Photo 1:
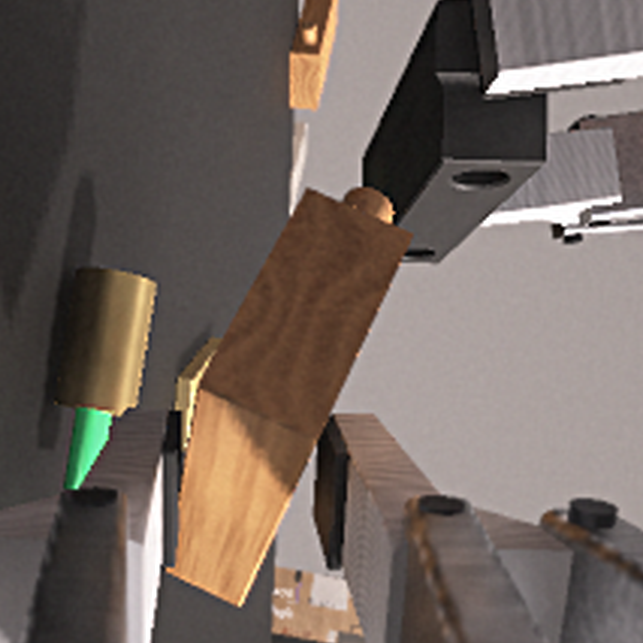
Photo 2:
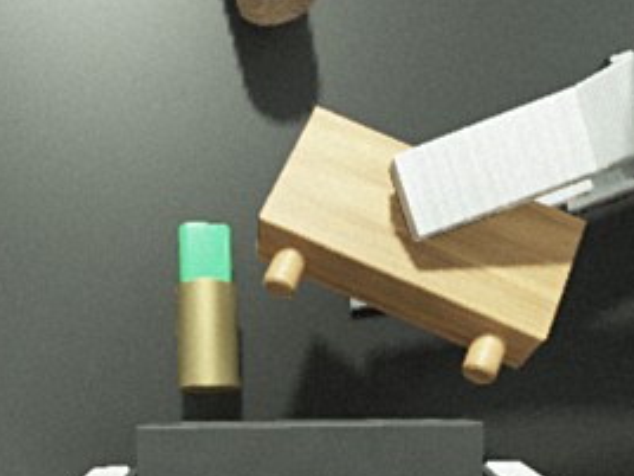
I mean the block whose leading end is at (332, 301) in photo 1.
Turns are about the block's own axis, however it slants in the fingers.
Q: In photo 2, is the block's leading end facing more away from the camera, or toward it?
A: Toward
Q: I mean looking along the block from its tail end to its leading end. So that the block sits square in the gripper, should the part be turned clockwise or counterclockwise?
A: Counterclockwise
